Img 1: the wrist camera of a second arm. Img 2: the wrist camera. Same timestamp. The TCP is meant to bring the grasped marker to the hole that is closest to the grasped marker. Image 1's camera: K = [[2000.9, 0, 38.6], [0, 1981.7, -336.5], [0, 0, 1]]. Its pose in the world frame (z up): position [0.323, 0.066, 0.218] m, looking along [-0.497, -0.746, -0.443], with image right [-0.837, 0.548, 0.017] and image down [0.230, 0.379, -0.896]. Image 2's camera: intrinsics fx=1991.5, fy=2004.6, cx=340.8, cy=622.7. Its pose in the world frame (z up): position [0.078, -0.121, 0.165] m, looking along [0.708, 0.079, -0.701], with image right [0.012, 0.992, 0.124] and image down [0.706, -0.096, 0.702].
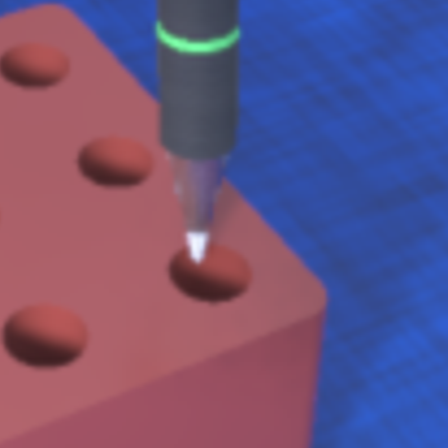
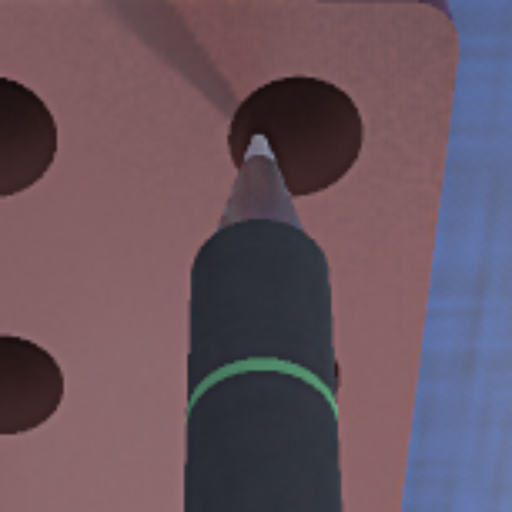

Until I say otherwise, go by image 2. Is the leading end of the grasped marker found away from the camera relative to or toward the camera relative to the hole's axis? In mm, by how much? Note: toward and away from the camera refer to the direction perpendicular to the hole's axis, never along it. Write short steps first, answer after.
Image 2: leading end at [258, 139], hole at [295, 137]
Image 1: leading end at [197, 257], hole at [210, 272]
Let g be the gap along the axis, d the offset away from image 2's camera, and s the offset to the right in image 2
s ≈ -3.3 mm
In image 2 it looks -0.5 mm out along the axis: 0.53 g + 0.85 d + 0.01 s = -0.5
In image 1 it looks 2.0 mm out along the axis: 0.73 g - 0.51 d - 0.46 s = 2.0
Solving: g = 0.2 mm, d = -0.7 mm
Answer: toward, 0.7 mm

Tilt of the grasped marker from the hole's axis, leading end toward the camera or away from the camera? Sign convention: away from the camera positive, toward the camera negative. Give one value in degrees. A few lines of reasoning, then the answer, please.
If it were straight, the grasped marker would be seen about 32° from end-on
It's seen about 31° from end-on
Its tail end leans 32 - 31 = 1° toward the camera, so its leading end points away from the camera
Answer: 1

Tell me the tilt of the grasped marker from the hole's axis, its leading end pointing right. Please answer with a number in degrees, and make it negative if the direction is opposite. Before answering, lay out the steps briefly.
Leading end at [258, 139]
30 mm back along its center line: [261, 340]
If it were straight, that would be at [294, 340]
The difference has a component of 32.6 px left
At about 12.47 px/mm, that's 32.6 / 12.47 = 2.6 mm
Its tail end leans asin(2.6 / 30) = 5° that way, so its leading end points right
Answer: 5

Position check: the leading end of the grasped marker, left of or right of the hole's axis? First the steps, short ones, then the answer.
Leading end at [258, 139], hole at [295, 137]
Gap along the axis ≈ 0.2 mm
Pushed straight in, it lands at [258, 138]
Its miss has a component of 36.6 px left
Scale that way ≈ 11.0 px/mm
Offset = 36.6 / 11.0 = 3.3 mm
Answer: left

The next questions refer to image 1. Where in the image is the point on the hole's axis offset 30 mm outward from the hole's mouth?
[221, 112]

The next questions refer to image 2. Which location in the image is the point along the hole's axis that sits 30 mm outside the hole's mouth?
[336, 337]

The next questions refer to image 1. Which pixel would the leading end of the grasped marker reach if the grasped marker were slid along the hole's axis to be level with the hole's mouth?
[197, 258]

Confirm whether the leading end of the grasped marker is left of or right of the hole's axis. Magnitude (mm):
left, 2.0 mm

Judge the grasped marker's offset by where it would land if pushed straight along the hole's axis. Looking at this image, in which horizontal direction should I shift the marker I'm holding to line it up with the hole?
To the right.
